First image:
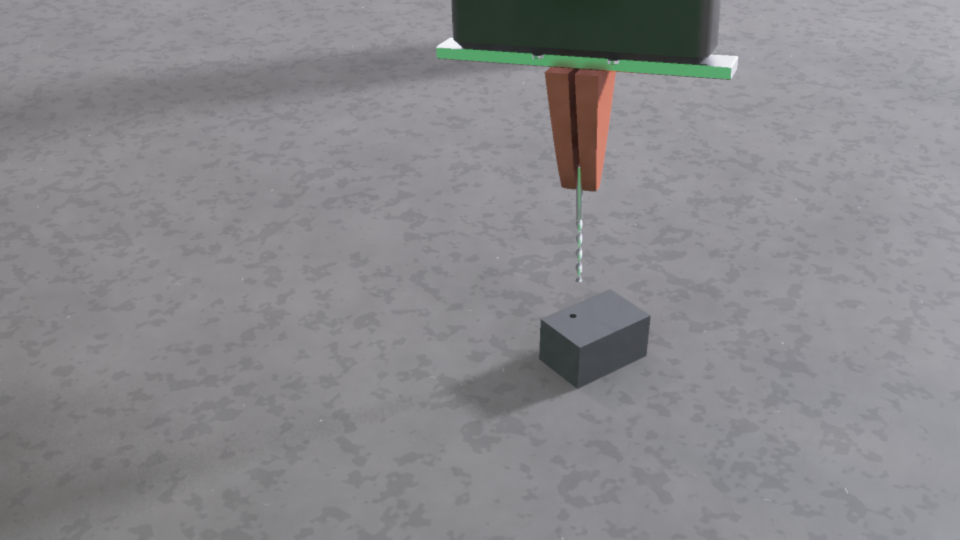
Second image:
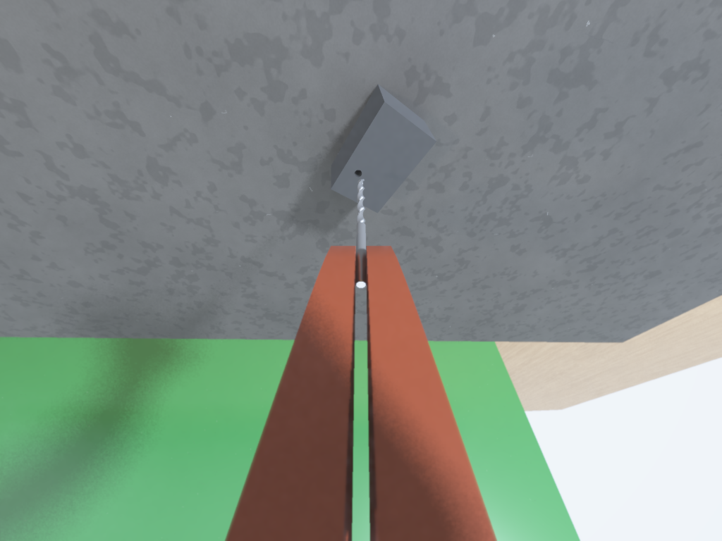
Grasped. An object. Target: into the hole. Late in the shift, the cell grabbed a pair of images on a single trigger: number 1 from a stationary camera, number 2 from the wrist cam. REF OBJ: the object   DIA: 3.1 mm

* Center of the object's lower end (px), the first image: (578, 281)
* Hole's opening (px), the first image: (572, 316)
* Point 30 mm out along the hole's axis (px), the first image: (575, 264)
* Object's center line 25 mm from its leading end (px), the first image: (579, 234)
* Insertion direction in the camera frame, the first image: [0.00, 0.85, 0.53]
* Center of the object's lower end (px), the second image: (361, 180)
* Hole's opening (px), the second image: (358, 173)
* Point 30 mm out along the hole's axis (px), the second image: (362, 210)
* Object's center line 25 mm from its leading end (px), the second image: (361, 212)
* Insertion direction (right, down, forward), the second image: [-0.07, -0.76, 0.65]
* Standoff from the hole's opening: 16.9 mm
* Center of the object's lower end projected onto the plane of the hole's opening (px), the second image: (358, 161)
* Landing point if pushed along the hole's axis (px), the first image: (576, 309)
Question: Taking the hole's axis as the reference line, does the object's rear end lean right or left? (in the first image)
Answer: Left
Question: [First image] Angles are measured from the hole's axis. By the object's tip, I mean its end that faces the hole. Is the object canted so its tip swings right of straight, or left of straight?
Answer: Right
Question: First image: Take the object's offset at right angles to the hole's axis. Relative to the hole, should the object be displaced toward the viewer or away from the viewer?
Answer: Toward the viewer
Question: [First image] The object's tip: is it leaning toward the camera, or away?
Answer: toward
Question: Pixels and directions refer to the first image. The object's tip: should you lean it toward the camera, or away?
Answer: away
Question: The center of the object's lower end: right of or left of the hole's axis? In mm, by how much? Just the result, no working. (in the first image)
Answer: 1.7 mm right
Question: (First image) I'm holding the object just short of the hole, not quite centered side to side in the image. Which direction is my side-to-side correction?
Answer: Leftward.
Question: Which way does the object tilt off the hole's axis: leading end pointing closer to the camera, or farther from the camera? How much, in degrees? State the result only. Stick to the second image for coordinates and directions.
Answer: 5 deg farther
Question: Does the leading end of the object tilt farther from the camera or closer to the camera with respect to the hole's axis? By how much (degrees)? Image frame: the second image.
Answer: 5 deg farther
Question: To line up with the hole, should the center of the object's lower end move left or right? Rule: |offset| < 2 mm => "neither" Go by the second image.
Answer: neither
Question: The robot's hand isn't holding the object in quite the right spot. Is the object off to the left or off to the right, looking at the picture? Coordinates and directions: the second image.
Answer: It's off to the right.
